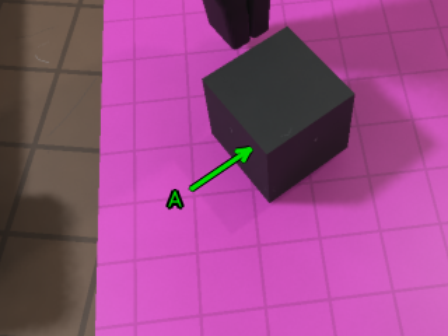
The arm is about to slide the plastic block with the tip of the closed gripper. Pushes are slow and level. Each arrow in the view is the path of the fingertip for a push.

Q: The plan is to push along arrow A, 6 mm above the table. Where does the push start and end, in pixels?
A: From (191, 188) to (249, 149)

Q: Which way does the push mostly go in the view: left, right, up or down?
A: right

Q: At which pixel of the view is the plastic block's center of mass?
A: (278, 114)

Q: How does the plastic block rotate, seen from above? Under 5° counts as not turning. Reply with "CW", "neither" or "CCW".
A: neither
